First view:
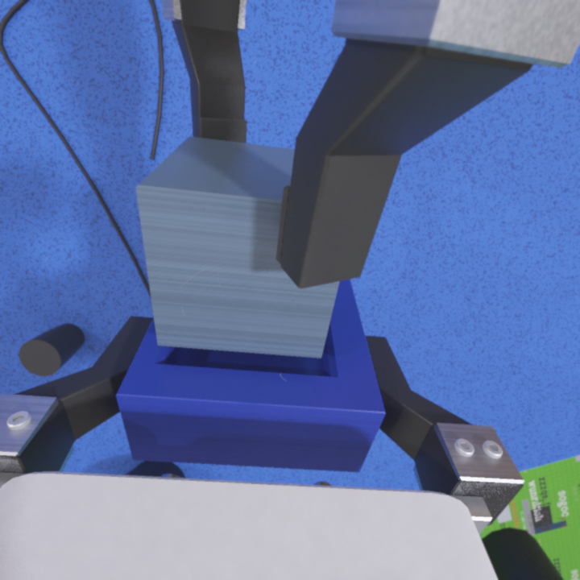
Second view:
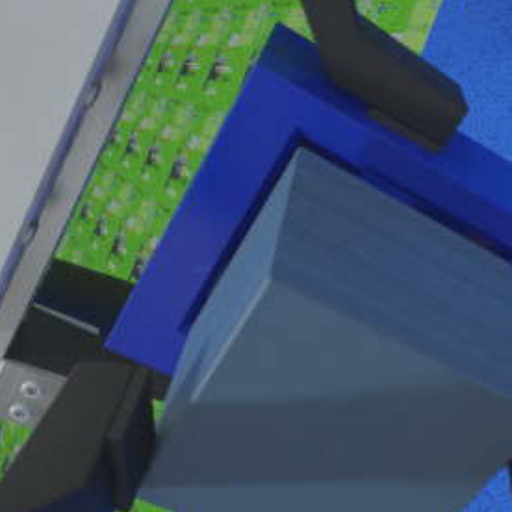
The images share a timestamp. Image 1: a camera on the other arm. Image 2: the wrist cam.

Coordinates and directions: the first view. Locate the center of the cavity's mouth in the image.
(255,312)
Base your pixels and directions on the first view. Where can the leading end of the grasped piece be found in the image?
(248,303)
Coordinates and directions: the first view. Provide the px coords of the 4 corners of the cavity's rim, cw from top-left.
(198,268), (319,280), (331,372), (162,359)
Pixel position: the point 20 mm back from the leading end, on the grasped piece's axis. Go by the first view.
(251,255)
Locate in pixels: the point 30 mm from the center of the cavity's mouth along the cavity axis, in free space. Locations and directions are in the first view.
(260,241)
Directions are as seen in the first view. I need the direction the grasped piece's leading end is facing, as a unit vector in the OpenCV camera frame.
[-0.11, 0.81, 0.57]
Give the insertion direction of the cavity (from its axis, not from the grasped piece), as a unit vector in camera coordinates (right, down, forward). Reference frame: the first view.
[-0.11, 0.81, 0.57]
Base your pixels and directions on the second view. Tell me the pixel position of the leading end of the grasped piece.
(347,295)
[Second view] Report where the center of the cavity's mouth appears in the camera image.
(349,294)
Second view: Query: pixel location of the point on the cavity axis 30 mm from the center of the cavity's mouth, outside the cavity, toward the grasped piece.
(343,379)
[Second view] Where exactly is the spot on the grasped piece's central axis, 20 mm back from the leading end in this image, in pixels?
(343,351)
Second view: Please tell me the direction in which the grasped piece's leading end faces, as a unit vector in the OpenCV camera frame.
[-0.04, -0.52, 0.86]
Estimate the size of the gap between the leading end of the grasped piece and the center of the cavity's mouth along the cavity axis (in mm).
5.4
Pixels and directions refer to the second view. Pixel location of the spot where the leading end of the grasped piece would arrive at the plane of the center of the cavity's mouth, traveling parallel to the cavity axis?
(348,282)
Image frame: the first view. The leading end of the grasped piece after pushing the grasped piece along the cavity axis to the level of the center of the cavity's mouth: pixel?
(247,315)
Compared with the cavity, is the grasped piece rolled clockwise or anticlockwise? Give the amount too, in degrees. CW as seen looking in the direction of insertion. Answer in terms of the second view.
0 degrees
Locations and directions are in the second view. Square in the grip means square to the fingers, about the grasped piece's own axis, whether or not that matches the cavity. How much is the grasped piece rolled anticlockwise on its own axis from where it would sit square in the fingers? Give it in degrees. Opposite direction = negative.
-26
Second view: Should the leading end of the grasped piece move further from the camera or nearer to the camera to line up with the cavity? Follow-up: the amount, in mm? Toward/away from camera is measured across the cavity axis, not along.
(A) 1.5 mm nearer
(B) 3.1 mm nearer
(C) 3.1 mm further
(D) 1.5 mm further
C
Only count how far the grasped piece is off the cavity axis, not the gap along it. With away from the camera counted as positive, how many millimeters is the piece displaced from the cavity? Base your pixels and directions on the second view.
-3.1 mm
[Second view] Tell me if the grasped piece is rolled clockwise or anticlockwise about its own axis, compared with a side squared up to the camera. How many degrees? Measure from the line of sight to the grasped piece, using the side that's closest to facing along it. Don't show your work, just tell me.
26 degrees clockwise
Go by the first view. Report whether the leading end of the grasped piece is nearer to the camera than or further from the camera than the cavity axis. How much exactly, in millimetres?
1.6 mm nearer
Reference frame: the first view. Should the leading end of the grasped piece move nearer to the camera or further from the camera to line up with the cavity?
further
